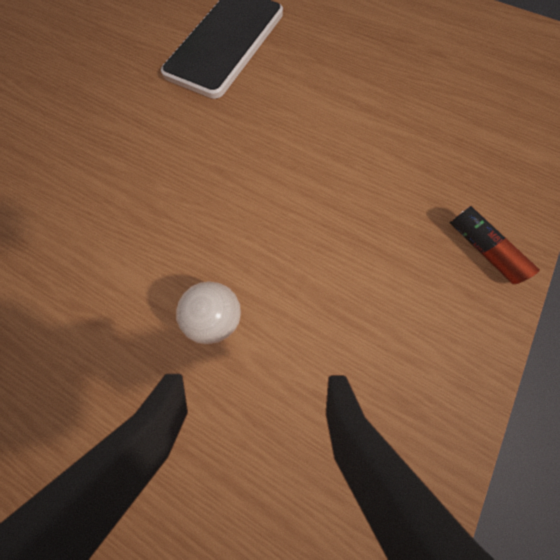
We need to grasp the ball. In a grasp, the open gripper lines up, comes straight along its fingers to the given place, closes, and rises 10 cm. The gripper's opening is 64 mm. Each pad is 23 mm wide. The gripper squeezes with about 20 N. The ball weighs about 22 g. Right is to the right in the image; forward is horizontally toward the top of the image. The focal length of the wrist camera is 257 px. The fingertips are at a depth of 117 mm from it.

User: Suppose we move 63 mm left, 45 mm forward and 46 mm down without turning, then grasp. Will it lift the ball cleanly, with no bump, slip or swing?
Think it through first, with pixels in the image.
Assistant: Open fingertips: (124, 311) and (218, 312)
Their height above the table: 20 mm
Way in: a finger hits the ball at (210, 326).
Answer: No.

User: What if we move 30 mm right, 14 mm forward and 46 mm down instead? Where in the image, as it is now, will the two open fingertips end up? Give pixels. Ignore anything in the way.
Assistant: (261, 360) and (361, 361)

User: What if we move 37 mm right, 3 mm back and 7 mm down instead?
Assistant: (267, 398) and (402, 400)

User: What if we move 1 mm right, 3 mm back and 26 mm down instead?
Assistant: (203, 392) and (319, 393)

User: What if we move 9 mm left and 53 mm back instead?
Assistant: (149, 538) and (310, 541)
